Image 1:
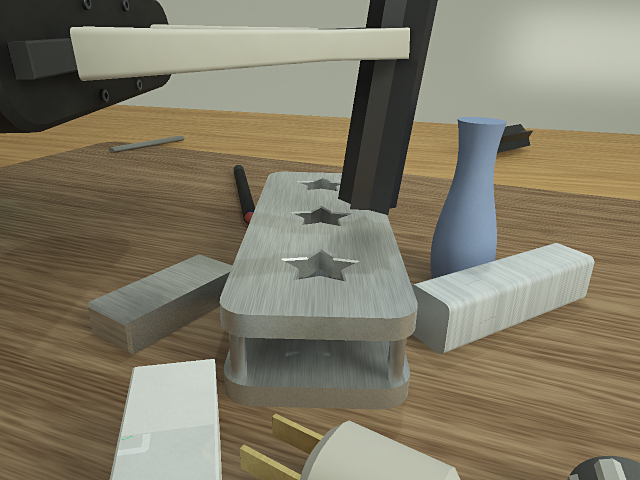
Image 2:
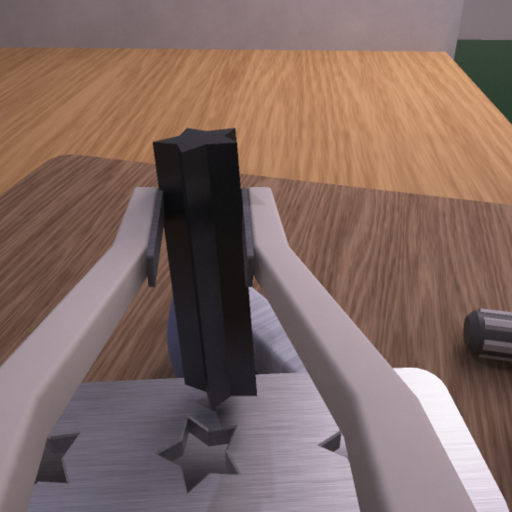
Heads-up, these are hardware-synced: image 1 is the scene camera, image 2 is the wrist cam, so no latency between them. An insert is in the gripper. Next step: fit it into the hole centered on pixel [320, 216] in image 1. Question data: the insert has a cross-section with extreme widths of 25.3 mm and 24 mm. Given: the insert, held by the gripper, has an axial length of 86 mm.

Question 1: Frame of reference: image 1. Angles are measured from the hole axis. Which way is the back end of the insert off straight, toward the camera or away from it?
Away from the camera, by 3.8°.
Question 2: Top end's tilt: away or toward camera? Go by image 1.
away
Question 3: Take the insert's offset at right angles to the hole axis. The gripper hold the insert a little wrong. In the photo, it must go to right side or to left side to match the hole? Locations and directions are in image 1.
Left side
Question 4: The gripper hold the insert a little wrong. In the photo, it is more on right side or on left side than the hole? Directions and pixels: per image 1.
Right side
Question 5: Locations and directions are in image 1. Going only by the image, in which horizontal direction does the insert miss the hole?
Rightward
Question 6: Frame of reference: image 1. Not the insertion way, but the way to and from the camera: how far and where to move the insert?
7.3 mm farther from the camera
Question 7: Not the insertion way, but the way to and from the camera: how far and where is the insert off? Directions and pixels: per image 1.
7.3 mm too close to the camera
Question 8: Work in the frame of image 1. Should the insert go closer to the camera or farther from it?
Farther
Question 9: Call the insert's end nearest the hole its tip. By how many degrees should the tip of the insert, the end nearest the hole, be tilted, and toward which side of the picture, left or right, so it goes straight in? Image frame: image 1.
6.6° to the right
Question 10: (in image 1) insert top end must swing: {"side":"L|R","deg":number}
{"side":"L","deg":6.6}
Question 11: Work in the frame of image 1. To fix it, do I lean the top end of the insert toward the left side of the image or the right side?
Left side
